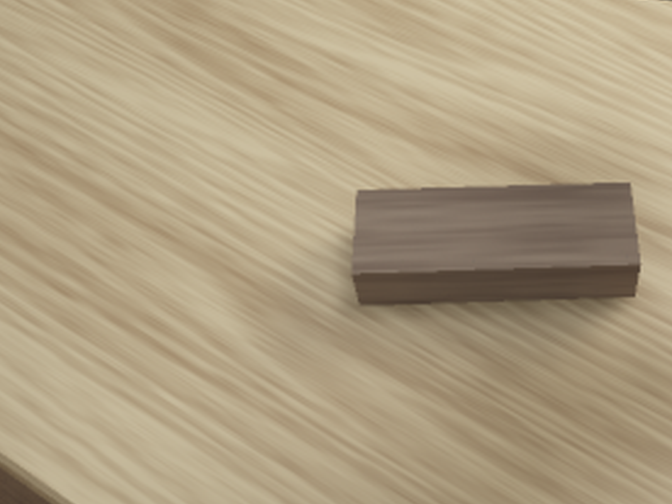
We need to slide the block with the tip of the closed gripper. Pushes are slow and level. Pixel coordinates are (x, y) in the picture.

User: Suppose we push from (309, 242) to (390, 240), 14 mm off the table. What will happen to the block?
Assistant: It slides along with almost no turn.

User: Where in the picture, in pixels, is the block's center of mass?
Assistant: (496, 243)

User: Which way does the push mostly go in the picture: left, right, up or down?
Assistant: right
